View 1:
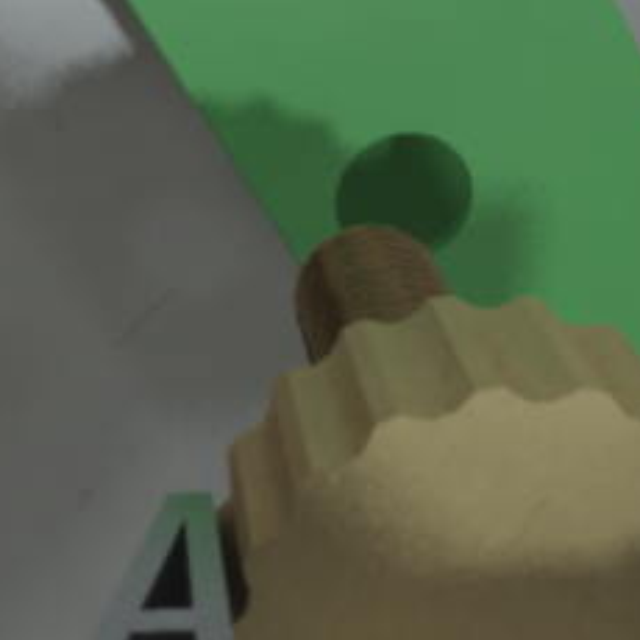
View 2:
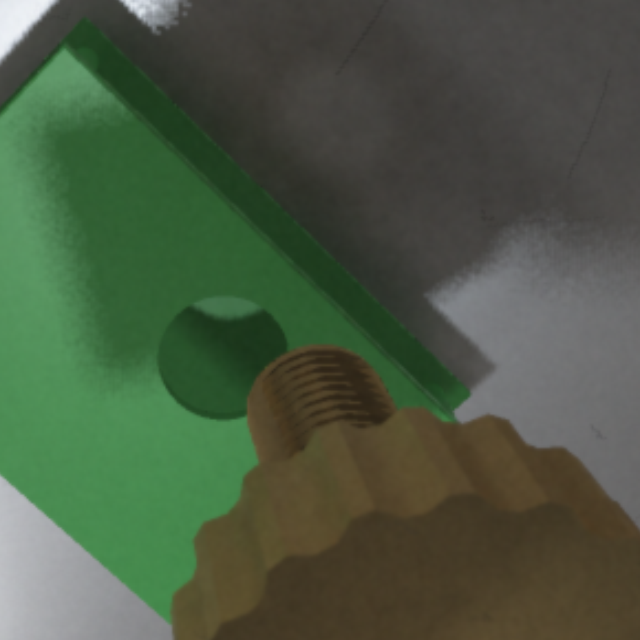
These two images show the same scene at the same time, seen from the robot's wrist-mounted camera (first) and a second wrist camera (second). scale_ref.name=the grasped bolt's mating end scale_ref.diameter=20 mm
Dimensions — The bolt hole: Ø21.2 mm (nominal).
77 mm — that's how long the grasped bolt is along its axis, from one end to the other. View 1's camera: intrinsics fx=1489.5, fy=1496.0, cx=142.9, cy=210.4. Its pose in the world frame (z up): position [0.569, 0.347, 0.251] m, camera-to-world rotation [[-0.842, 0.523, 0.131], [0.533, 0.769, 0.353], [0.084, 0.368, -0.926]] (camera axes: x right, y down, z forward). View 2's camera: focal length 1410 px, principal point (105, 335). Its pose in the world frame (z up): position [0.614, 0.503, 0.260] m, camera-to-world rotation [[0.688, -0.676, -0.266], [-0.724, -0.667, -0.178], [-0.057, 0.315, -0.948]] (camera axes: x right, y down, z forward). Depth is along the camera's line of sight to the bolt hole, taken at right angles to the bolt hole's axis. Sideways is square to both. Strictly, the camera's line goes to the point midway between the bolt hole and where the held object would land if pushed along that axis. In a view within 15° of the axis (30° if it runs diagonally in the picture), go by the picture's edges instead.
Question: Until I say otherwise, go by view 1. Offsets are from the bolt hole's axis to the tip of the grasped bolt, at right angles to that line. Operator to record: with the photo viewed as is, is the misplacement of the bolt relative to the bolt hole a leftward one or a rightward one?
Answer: Leftward
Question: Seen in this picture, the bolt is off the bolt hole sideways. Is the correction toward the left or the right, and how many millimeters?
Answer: Toward the right, 11 mm
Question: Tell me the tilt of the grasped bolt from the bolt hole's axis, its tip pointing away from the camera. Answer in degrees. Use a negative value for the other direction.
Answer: 4
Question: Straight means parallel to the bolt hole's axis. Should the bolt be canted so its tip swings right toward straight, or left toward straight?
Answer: Left
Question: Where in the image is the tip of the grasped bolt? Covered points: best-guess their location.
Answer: (366, 291)
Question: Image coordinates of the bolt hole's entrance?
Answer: (403, 198)
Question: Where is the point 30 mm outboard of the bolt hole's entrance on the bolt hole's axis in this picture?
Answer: (459, 280)
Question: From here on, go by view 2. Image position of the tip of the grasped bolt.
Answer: (316, 407)
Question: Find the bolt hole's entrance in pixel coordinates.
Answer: (223, 359)
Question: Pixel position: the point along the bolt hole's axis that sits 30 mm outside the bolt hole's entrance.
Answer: (228, 429)
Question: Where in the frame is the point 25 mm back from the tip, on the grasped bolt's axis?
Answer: (348, 484)
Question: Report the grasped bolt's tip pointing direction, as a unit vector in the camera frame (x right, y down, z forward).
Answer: [-0.02, -0.33, 0.94]
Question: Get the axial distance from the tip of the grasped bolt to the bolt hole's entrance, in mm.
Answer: 31
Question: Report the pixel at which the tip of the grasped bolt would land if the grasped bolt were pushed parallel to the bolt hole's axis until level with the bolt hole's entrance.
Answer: (300, 337)
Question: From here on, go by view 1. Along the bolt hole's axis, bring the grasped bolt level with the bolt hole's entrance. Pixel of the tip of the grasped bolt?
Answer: (321, 206)
